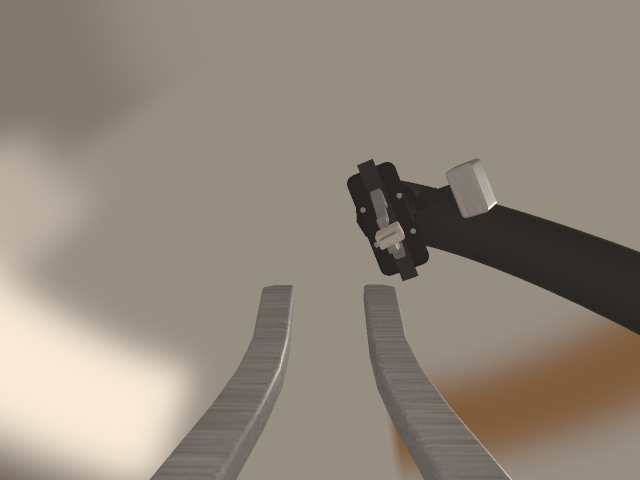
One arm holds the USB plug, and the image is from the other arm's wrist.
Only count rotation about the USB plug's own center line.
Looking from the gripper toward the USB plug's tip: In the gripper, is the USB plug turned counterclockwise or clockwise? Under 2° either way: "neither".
Clockwise

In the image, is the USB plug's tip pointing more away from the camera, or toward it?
Toward

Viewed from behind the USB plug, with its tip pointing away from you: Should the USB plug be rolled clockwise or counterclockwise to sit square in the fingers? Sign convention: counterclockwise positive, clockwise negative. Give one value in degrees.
6

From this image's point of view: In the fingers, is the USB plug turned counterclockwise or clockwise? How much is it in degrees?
Counterclockwise, 6°
